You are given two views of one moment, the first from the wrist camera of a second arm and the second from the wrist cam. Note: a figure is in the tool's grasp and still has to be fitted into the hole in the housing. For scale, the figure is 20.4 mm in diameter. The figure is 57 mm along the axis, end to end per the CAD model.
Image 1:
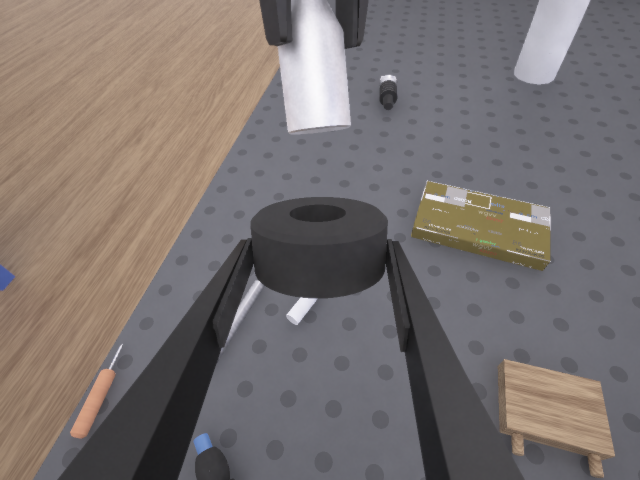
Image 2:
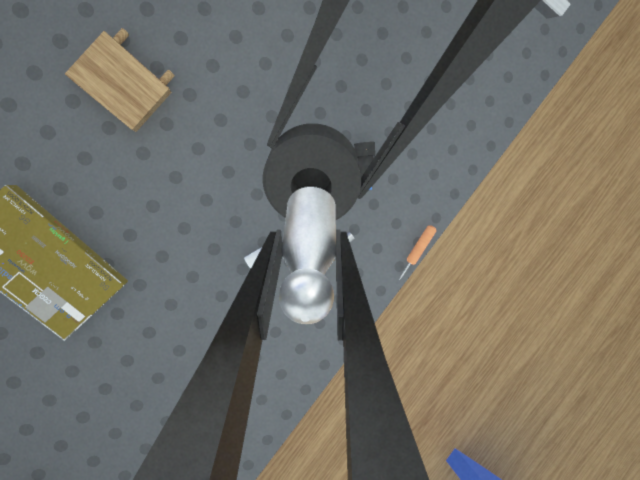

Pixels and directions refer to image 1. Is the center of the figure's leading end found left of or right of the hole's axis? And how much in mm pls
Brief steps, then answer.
Leading end at (319, 130), hole at (317, 212)
Gap along the axis ≈ 29.5 mm
Pushed straight in, it lands at (320, 217)
Its miss has a component of 3.1 px right
Scale that way ≈ 2.77 px/mm
Offset = 3.1 / 2.77 = 1.1 mm
Final answer: Right, 1.1 mm

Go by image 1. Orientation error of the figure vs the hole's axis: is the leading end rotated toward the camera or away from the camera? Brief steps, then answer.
Leading end at (319, 130)
30 mm back along its center line: (309, 28)
If it were straight, that would be at (318, 24)
The difference has a component of 2.6 px away from the camera
At about 0.56 px/mm, that's 2.6 / 0.56 = 4.6 mm
Its tail end leans asin(4.6 / 30) = 9° that way, so its leading end points toward the camera
Final answer: Toward

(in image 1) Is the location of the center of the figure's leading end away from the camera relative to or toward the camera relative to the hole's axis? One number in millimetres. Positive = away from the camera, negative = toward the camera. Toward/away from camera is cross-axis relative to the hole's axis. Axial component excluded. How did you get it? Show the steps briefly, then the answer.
Image 1: leading end at (319, 130), hole at (317, 212)
Image 2: leading end at (311, 205), hole at (311, 187)
Let g be the gap along the axis, d the offset away from image 1's camera, and s the offset to the right in image 1
s ≈ 1.1 mm
In image 1 it looks 26.4 mm out along the axis: 0.95 g + 0.3 d = 26.4
In image 2 it looks 7.8 mm out along the axis: 0.43 g + 0.84 d - 0.33 s = 7.8
Solving: g = 29.5 mm, d = -5.4 mm
Final answer: -5.4

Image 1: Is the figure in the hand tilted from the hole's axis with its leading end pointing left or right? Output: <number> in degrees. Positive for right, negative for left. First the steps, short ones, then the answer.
Leading end at (319, 130)
30 mm back along its center line: (309, 28)
If it were straight, that would be at (318, 24)
The difference has a component of 8.9 px left
At about 3.34 px/mm, that's 8.9 / 3.34 = 2.7 mm
Its tail end leans asin(2.7 / 30) = 5° that way, so its leading end points right
Final answer: 5
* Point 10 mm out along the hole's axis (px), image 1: (317, 185)
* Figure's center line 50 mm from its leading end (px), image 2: (306, 300)
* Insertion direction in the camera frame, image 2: [0.03, -0.55, 0.83]
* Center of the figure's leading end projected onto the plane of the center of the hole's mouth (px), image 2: (314, 177)
